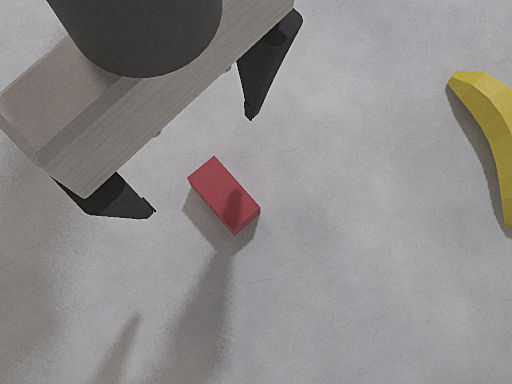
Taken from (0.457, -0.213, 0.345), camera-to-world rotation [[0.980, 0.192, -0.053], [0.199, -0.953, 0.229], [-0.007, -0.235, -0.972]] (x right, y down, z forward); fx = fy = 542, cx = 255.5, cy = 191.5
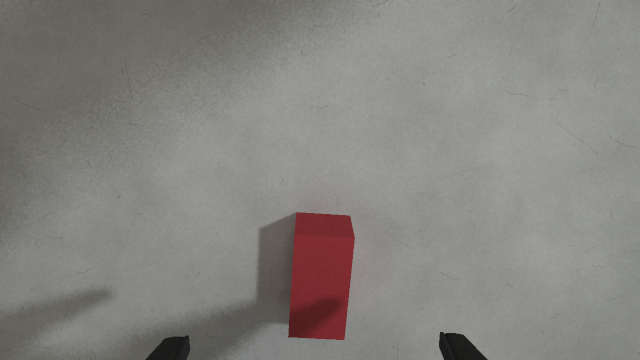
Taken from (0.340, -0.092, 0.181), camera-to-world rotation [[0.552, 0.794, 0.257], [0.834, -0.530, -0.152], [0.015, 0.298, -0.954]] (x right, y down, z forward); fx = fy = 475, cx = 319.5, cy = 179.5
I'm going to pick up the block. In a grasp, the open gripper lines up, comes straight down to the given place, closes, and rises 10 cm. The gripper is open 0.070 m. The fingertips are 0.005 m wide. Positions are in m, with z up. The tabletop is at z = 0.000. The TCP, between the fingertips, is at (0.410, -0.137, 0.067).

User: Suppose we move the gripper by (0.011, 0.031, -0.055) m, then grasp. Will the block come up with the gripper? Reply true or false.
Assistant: false

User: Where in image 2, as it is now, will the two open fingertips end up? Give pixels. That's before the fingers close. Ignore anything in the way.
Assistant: (306, 235) and (486, 234)

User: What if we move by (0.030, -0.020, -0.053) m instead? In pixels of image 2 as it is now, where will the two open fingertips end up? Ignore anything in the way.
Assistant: (228, 334) and (399, 332)

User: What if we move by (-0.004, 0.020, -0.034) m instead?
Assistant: (254, 244) and (459, 242)
